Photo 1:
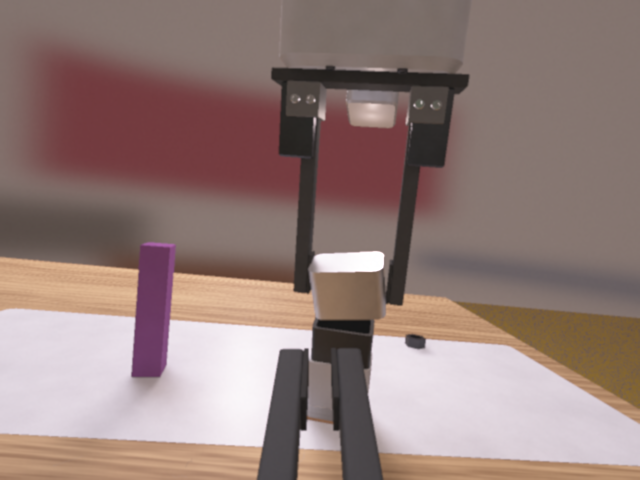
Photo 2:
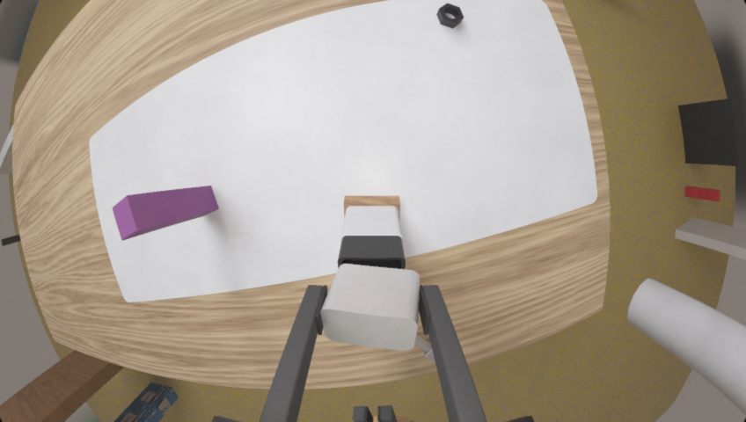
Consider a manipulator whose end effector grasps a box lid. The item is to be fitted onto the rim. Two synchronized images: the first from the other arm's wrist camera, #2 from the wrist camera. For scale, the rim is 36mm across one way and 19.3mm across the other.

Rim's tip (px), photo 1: (344, 323)
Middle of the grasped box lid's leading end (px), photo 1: (351, 308)
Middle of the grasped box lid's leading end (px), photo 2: (378, 284)
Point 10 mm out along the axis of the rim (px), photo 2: (371, 284)
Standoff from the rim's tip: 10.4 mm
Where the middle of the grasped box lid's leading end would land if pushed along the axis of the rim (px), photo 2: (378, 272)
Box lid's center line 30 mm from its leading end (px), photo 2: (367, 331)
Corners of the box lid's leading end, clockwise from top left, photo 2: (337, 262), (420, 270), (416, 304), (341, 295)
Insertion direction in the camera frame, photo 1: [-0.05, 0.94, 0.33]

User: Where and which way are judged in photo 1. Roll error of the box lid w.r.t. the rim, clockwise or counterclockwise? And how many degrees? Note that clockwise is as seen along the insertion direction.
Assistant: 0°
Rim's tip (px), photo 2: (371, 272)
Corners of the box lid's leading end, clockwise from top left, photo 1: (321, 298), (386, 297), (385, 319), (313, 320)

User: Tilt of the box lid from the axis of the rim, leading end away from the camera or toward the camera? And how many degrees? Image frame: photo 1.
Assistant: Away, 3°

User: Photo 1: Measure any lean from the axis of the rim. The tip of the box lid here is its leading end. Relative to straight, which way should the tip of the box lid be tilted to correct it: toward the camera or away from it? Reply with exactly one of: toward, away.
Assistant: toward

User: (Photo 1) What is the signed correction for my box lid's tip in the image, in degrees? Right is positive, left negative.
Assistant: -9°

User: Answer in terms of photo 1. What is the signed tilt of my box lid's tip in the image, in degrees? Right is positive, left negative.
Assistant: 9°

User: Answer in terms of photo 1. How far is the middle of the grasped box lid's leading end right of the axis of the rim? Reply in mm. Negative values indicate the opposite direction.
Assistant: +3.5
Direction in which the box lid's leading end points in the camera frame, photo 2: [0.16, -0.46, 0.87]
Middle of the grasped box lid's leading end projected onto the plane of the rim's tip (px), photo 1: (349, 323)
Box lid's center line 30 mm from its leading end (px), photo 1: (346, 262)

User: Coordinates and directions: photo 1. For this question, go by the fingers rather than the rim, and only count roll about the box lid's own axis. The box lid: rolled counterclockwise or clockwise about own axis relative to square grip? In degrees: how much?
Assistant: 0°

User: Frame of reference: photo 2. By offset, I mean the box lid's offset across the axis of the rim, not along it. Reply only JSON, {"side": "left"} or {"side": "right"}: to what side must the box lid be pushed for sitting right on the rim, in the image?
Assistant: {"side": "left"}

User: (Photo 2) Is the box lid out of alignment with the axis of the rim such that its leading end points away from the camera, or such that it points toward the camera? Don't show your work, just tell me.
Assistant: Toward
